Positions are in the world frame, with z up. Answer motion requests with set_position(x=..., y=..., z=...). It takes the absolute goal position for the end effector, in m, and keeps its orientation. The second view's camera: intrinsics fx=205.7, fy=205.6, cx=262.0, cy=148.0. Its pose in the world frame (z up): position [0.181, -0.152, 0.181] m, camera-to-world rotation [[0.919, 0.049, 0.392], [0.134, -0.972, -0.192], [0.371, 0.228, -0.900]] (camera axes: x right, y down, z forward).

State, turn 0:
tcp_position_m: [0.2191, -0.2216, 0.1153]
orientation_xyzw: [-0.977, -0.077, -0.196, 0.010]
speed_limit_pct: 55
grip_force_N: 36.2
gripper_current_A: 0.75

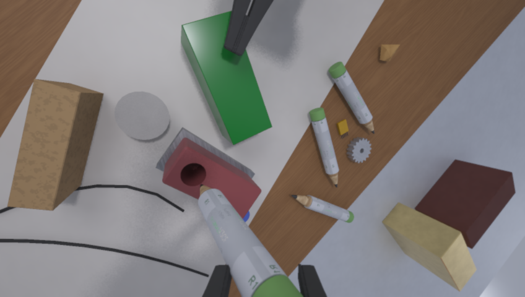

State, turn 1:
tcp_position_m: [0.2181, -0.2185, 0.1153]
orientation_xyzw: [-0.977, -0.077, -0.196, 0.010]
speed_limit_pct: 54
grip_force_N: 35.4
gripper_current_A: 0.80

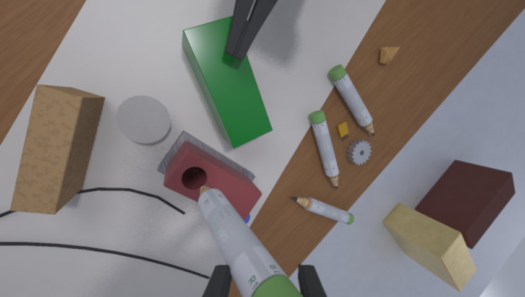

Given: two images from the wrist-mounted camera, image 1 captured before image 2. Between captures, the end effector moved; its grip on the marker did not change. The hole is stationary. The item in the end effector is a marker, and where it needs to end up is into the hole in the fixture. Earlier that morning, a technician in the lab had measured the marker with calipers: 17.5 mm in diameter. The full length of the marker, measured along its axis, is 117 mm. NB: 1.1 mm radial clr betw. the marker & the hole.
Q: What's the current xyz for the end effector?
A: [0.2181, -0.2185, 0.1153]
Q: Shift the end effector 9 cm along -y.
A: set_position(x=0.2181, y=-0.3085, z=0.1153)
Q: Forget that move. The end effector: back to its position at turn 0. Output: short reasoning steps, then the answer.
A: Now at [0.2181, -0.2185, 0.1153]
Move by [0.0010, -0.0031, 0.0000]
x: 0.2181 + 0.0010 = 0.2191
y: -0.2185 - 0.0031 = -0.2216
z: 0.1153 + 0.0000 = 0.1153
So: set_position(x=0.2191, y=-0.2216, z=0.1153)
